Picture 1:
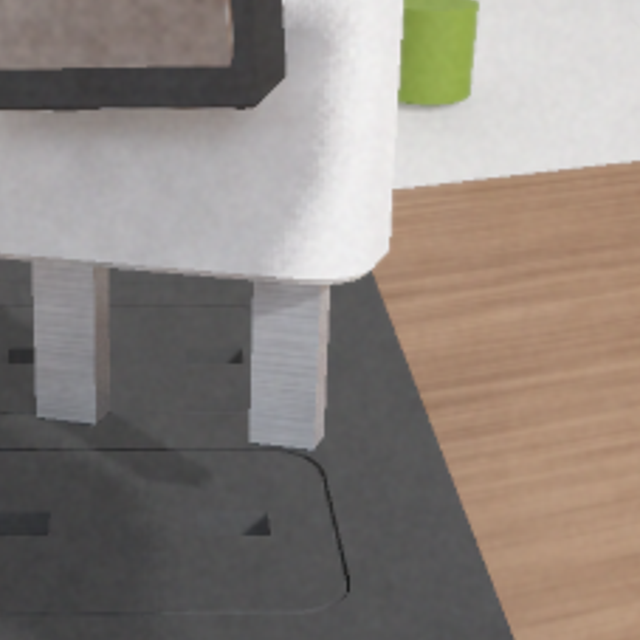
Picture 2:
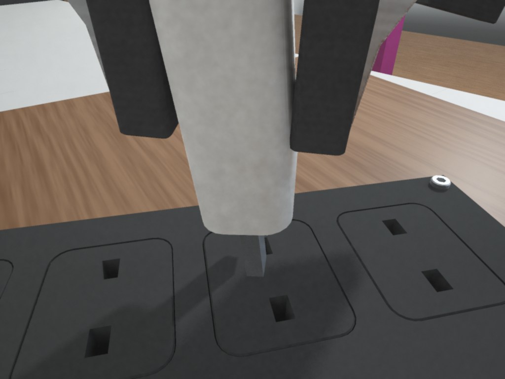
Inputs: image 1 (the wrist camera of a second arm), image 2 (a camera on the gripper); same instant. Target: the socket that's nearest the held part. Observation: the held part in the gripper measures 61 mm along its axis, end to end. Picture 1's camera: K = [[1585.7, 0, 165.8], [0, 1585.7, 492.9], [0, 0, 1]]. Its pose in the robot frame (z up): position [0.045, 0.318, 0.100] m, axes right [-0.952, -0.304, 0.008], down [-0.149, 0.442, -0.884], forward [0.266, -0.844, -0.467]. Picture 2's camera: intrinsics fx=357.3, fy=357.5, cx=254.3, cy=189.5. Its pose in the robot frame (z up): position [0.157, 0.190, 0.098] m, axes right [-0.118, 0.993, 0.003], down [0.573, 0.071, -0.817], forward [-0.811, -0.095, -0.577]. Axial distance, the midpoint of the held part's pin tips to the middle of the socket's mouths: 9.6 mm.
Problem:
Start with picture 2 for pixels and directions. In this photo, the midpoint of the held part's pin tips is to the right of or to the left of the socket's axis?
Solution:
left
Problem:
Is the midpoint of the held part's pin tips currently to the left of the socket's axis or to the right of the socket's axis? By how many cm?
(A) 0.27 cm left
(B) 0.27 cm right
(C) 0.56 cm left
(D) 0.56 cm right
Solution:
A
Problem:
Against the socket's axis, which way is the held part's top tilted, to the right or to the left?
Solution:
left
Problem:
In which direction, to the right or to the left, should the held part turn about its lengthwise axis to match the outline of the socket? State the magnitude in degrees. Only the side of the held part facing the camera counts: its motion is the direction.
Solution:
right, 20°
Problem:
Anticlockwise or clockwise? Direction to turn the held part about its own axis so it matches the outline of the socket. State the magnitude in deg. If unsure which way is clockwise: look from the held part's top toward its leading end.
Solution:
anticlockwise, 20°
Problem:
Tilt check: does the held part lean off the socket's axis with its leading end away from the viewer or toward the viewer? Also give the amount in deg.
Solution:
away, 2°
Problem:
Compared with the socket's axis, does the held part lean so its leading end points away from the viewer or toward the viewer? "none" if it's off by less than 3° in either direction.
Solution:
none
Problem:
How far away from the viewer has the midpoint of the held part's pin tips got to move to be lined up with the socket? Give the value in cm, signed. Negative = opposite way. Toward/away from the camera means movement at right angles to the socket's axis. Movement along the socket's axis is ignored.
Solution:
-0.48
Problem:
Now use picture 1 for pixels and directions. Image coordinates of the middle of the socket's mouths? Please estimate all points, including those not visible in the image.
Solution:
(123, 523)
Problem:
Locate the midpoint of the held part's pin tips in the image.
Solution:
(177, 431)
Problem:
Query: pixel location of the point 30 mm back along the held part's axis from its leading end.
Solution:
(180, 120)
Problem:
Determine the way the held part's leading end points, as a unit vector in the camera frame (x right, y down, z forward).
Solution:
[0.00, 0.93, 0.38]
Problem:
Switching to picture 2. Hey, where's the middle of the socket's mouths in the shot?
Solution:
(270, 274)
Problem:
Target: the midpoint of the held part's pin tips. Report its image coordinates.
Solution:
(262, 235)
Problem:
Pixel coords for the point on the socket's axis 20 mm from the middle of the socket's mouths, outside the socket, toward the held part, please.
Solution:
(273, 217)
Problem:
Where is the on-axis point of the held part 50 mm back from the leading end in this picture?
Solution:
(239, 39)
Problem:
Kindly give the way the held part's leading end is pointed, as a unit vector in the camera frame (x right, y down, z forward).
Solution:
[0.10, 0.80, 0.59]
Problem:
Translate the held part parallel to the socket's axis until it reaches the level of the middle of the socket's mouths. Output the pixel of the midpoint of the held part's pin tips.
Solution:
(261, 260)
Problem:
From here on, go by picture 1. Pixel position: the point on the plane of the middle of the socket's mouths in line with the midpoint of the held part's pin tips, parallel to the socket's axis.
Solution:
(176, 517)
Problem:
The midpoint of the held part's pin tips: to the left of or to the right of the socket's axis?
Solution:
right
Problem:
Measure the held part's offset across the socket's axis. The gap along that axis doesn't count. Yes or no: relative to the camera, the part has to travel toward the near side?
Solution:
Yes
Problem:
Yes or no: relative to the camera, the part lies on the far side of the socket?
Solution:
Yes
